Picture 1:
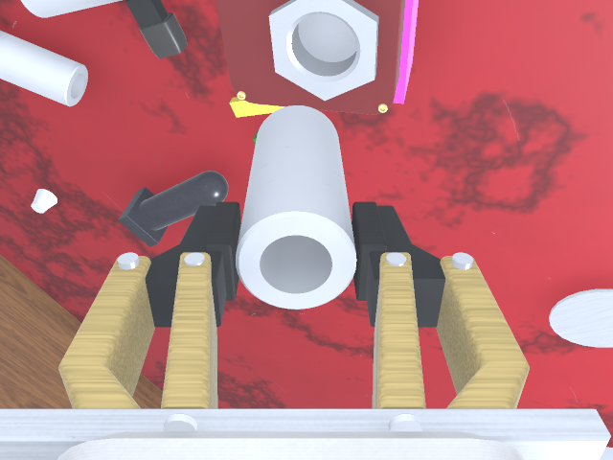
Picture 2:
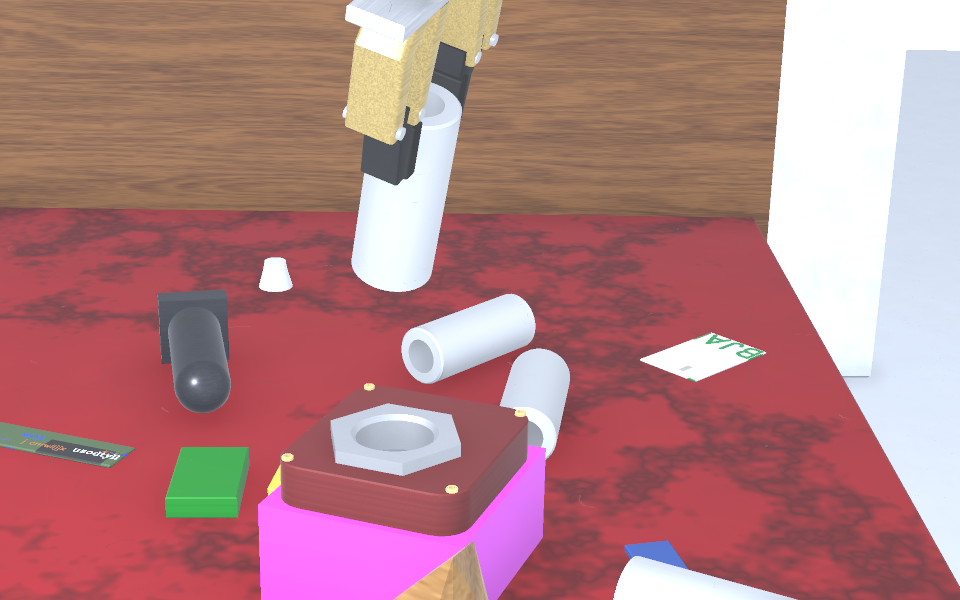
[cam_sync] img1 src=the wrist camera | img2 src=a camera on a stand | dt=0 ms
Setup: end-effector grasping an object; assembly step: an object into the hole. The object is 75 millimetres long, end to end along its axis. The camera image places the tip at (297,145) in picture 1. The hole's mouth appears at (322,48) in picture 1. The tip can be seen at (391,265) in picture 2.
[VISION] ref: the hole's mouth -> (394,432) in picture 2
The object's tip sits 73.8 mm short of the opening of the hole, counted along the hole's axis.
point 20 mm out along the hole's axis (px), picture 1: (312,71)
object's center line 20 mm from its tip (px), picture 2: (398,224)
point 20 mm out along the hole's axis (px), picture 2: (394,386)
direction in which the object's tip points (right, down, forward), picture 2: [-0.17, 0.76, 0.63]
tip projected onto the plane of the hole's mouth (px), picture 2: (391,439)
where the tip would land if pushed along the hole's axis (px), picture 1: (337,46)

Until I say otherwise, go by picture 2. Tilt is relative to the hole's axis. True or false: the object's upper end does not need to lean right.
true

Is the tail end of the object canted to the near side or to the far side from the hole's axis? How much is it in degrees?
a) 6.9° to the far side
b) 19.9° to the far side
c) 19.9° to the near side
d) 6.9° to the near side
c

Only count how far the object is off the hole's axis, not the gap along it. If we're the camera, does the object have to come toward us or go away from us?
away from us

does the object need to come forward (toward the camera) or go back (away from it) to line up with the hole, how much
back, 7.1 mm

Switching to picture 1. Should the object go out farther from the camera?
Yes

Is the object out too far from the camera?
No
